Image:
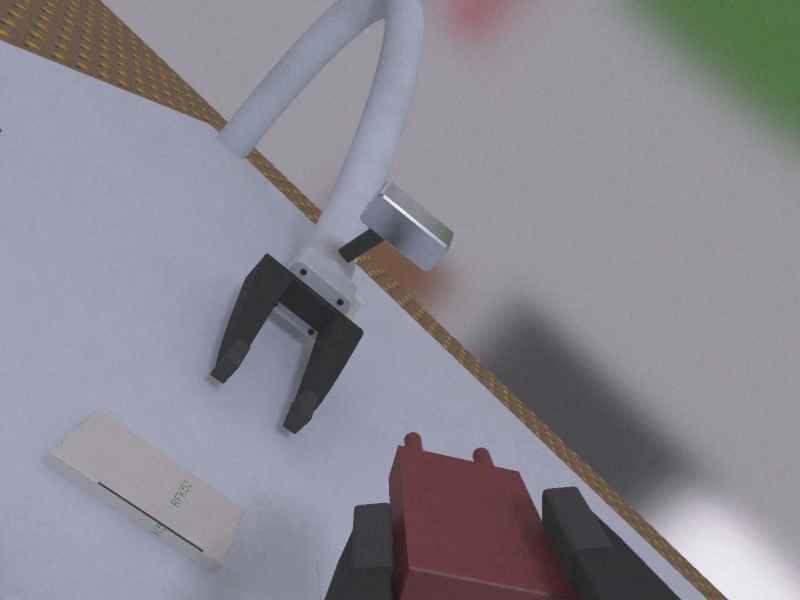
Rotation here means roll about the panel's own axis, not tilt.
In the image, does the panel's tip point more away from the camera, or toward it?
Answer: away
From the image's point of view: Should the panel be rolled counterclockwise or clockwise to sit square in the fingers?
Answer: counterclockwise
